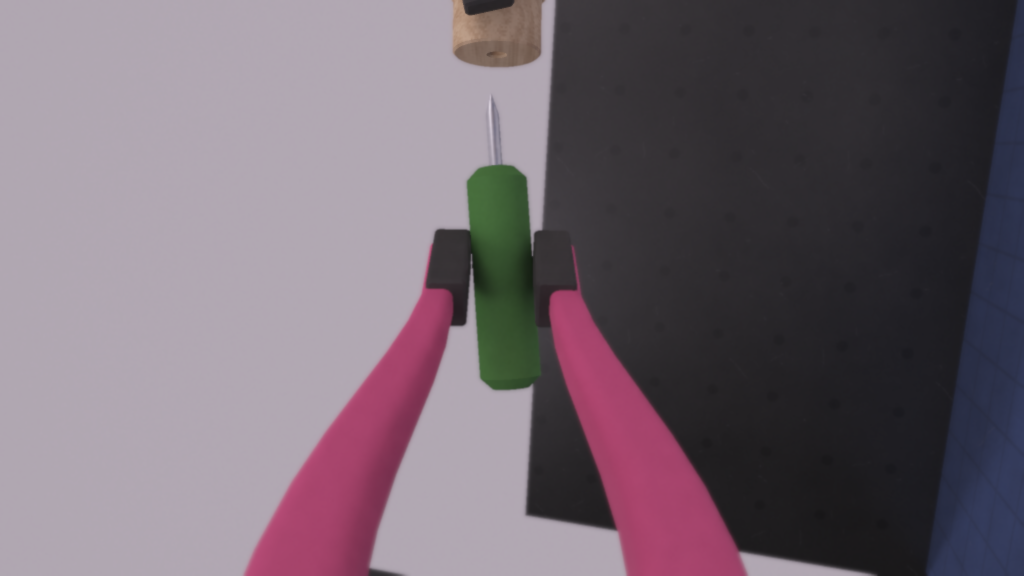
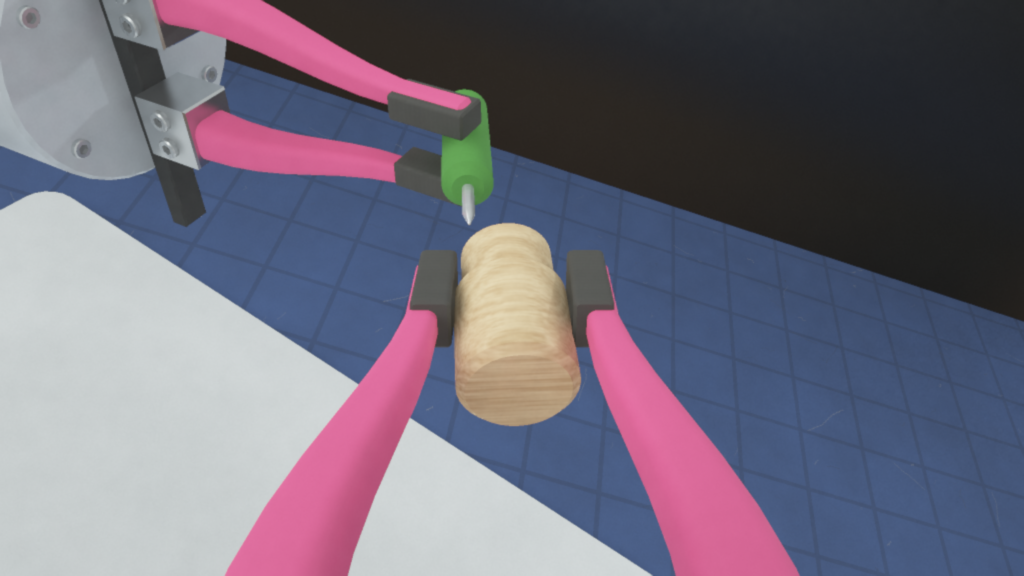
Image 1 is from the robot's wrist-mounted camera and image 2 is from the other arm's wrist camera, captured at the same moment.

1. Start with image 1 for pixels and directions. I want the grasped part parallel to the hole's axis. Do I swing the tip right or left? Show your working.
Tip at [490, 93]
50 mm back along its center line: [510, 384]
If it were straight, that would be at [486, 385]
The difference has a component of 24.3 px right
At about 5.85 px/mm, that's 24.3 / 5.85 = 4.2 mm
Its tail end leans asin(4.2 / 50) = 5° that way, so its tip points left
Final answer: right

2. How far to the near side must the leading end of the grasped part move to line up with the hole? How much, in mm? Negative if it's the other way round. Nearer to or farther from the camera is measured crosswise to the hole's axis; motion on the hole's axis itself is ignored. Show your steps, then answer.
Image 1: tip at [490, 93], hole at [496, 54]
Image 2: tip at [469, 224], hole at [505, 257]
Let g be the gap along the axis, d the offset away from image 1's camera, and s the offset to the right in image 1
s ≈ -1.0 mm
In image 1 it looks 6.5 mm out along the axis: 0.95 g + 0.3 d = 6.5
In image 2 it looks -6.1 mm across the axis (right is positive): 1.0 d - 0.07 s = -6.1
Solving: g = 8.8 mm, d = -6.2 mm
Final answer: -6.2

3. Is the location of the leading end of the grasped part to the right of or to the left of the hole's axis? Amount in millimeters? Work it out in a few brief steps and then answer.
Tip at [490, 93], hole at [496, 54]
Gap along the axis ≈ 8.8 mm
Pushed straight in, it lands at [491, 43]
Its miss has a component of 5.5 px left
Scale that way ≈ 5.67 px/mm
Offset = 5.5 / 5.67 = 1.0 mm
Final answer: left, 1.0 mm
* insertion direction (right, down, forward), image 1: [0.01, -1.00, 0.03]
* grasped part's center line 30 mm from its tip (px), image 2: [466, 148]
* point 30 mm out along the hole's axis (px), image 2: [496, 163]
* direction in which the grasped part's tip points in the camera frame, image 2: [0.06, 0.61, -0.79]
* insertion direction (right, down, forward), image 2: [0.07, 0.67, -0.74]
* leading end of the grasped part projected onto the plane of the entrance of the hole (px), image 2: [470, 254]

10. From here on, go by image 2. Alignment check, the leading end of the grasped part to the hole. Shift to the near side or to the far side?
far side

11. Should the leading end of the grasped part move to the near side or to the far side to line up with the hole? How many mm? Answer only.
far side, 1.2 mm

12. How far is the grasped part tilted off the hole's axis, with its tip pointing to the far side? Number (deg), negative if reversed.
-5
